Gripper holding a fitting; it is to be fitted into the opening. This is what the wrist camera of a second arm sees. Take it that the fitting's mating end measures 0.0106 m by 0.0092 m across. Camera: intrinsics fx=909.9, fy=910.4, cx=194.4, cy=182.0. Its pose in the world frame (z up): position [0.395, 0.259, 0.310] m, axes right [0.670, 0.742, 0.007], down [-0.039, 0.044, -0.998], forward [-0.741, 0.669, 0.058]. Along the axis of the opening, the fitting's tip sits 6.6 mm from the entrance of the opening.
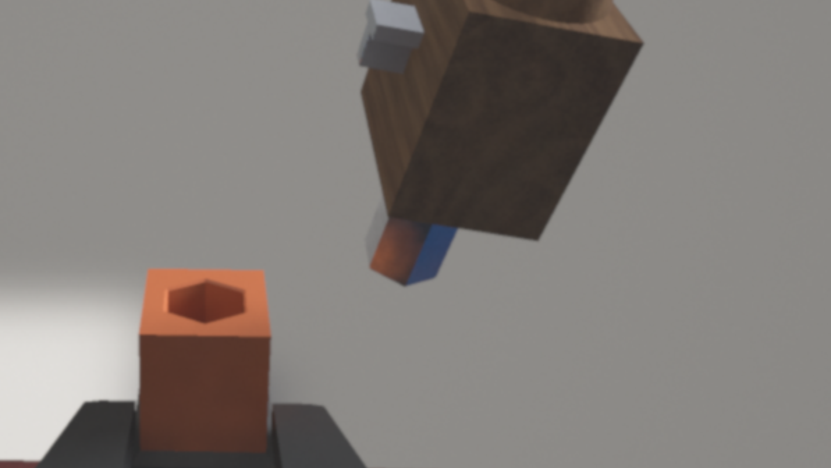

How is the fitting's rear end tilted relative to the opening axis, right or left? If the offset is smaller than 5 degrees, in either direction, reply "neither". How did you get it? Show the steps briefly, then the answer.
Tip at (398, 261)
30 mm back along its center line: (478, 71)
If it were straight, that would be at (420, 42)
The difference has a component of 51.9 px right
At about 8.56 px/mm, that's 51.9 / 8.56 = 6.1 mm
Its rear end leans asin(6.1 / 30) = 12° that way, so its tip points left
Final answer: Right
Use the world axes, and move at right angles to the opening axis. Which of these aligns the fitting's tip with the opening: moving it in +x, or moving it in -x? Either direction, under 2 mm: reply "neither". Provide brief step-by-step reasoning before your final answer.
Move right ≈ -26.0 mm, along [0.75, 0.66, -0.06]
Move away from the camera ≈ -2.7 mm, along [-0.58, 0.70, 0.41]
x: -26.0 × 0.75 + -2.7 × -0.58 = -17.9 mm
Final answer: -x
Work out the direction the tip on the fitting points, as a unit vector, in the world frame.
[-0.59, 0.30, -0.75]
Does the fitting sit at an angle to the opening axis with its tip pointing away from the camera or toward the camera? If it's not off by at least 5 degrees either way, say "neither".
Away
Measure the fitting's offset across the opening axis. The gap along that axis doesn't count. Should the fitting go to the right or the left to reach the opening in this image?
The left
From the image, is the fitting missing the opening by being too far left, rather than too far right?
No
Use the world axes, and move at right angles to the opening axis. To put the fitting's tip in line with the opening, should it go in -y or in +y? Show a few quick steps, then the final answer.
Move right ≈ -26.0 mm, along [0.75, 0.66, -0.06]
Move away from the camera ≈ -2.7 mm, along [-0.58, 0.70, 0.41]
y: -26.0 × 0.66 + -2.7 × 0.7 = -19.0 mm
Final answer: -y
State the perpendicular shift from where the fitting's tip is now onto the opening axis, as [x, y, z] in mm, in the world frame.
[-18.0, -19.0, 0.4]
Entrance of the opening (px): (205, 300)
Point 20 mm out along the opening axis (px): (207, 164)
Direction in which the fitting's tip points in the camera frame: [-0.18, 0.79, 0.59]
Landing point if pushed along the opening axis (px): (394, 304)
